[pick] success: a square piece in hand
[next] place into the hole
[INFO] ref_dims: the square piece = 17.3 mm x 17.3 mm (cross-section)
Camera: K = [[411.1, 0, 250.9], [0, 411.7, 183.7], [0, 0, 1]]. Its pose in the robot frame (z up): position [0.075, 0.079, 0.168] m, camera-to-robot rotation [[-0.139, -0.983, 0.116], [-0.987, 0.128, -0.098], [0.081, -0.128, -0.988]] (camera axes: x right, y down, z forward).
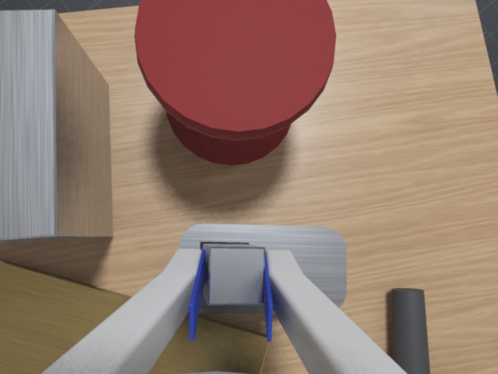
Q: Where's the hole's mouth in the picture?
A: [223, 267]

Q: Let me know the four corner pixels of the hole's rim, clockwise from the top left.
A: [200, 242], [248, 243], [247, 291], [198, 291]

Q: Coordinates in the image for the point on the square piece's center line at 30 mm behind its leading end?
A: [233, 273]

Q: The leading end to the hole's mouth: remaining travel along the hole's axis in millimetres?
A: Can't tell exactly from nearly end-on: about 1 to 20 mm. A look from the side would settle it.

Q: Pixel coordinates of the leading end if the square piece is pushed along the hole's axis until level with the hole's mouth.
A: [223, 264]

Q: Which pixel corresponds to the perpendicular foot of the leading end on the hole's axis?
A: [224, 268]

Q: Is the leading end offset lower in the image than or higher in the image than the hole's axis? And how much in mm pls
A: higher, 0.9 mm

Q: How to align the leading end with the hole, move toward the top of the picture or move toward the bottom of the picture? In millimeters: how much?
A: down, 0.9 mm

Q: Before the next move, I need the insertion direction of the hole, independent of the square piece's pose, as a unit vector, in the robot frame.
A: [0.00, 0.00, -1.00]

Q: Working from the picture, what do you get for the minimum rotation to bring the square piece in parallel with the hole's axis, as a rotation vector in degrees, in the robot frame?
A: [-5, 1, 0]

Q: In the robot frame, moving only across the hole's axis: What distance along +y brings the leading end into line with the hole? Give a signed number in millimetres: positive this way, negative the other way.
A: 0.1

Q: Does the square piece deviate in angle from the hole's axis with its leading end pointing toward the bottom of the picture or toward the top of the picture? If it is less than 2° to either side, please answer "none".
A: none

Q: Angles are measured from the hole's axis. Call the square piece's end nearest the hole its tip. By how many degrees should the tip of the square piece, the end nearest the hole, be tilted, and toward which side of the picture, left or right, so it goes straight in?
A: 5.0° to the right

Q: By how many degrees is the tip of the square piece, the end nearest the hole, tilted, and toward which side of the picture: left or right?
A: 5.0° to the left
